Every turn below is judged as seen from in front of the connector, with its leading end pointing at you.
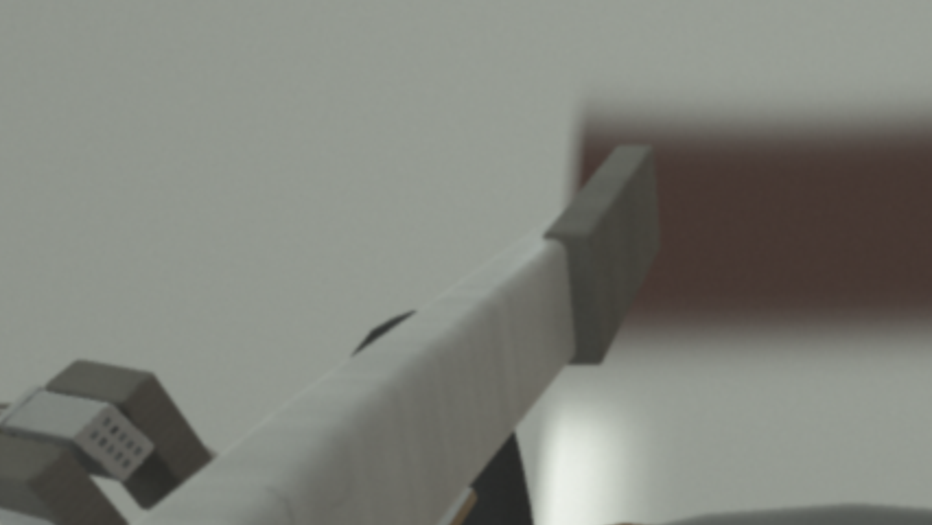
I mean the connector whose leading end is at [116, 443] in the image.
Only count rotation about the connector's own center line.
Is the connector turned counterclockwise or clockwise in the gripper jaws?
counterclockwise

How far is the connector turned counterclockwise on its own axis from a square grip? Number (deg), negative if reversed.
6
